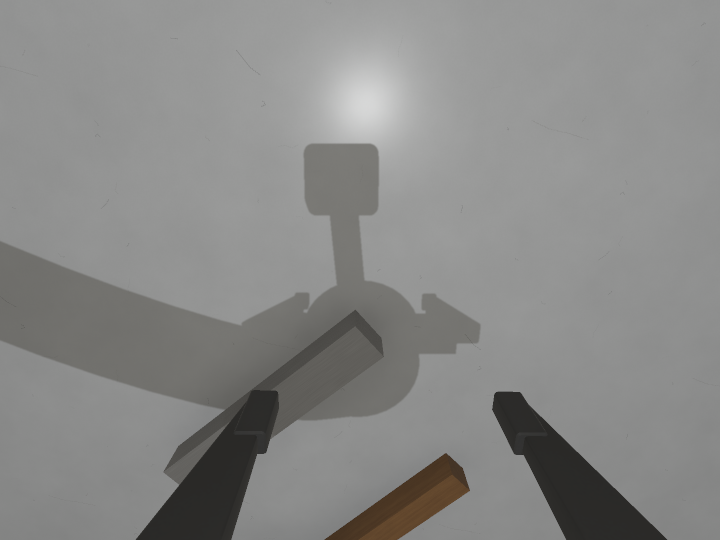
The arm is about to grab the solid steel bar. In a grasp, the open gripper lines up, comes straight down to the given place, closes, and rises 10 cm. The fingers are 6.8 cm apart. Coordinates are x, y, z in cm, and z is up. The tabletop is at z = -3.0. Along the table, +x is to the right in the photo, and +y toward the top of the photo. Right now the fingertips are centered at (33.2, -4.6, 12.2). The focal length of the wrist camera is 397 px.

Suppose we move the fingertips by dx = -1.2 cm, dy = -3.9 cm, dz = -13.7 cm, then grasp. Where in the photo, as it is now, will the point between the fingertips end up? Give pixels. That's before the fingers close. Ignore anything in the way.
(353, 321)

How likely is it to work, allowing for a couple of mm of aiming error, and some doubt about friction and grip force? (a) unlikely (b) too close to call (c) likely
a

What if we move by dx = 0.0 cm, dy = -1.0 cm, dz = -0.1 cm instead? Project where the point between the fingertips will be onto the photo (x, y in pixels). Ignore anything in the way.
(385, 423)

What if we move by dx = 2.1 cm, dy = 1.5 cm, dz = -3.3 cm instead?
(434, 311)

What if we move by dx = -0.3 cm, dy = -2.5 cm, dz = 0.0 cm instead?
(376, 463)

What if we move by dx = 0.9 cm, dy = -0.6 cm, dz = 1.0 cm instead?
(417, 437)
